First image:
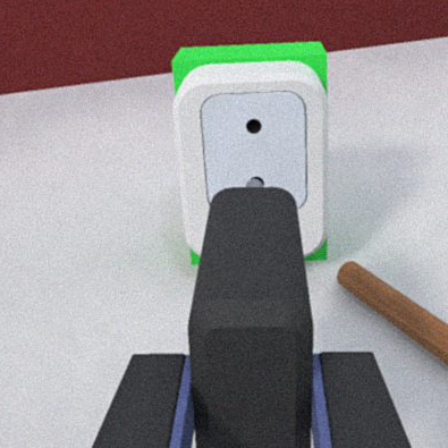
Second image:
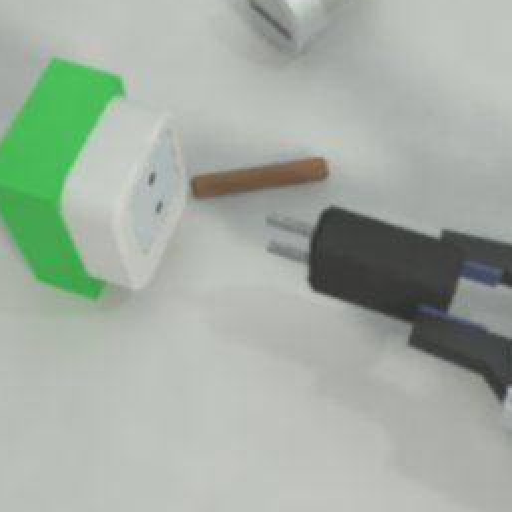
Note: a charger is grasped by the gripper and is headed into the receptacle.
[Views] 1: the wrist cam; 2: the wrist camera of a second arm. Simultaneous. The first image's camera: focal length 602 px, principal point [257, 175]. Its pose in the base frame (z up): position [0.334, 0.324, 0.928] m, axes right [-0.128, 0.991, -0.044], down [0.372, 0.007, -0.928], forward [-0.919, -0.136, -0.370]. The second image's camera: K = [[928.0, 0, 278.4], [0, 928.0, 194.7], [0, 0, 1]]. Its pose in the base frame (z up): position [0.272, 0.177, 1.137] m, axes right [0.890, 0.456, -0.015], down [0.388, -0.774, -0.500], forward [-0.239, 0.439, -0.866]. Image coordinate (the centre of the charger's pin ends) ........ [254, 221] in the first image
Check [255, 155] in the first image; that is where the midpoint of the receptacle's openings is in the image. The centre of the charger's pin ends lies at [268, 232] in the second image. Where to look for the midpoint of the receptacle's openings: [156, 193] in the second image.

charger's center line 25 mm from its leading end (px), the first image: [254, 272]
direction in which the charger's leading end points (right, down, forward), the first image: [0.00, -0.37, 0.93]
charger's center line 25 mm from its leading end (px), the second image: [338, 255]
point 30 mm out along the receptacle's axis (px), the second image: [237, 219]
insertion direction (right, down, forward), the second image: [-0.94, -0.29, 0.18]
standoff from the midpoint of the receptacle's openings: 40.6 mm
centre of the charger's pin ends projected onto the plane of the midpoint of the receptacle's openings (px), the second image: [157, 197]
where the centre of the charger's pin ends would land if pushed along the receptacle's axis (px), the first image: [255, 164]
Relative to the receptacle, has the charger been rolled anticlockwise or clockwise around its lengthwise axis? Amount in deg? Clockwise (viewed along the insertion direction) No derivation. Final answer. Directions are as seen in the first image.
1.7° clockwise
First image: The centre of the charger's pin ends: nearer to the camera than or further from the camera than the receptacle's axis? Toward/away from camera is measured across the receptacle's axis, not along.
further
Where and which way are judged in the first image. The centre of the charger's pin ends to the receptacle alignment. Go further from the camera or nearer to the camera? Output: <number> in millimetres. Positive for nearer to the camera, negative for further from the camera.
2.9
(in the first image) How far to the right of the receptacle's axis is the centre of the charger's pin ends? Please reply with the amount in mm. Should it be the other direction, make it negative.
0.2
